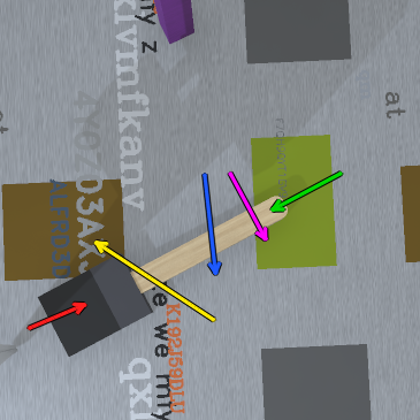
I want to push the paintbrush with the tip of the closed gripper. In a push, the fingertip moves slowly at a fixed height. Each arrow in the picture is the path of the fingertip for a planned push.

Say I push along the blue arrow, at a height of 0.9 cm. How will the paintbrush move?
It slides, and turns clockwise by about 20° (seen from above).
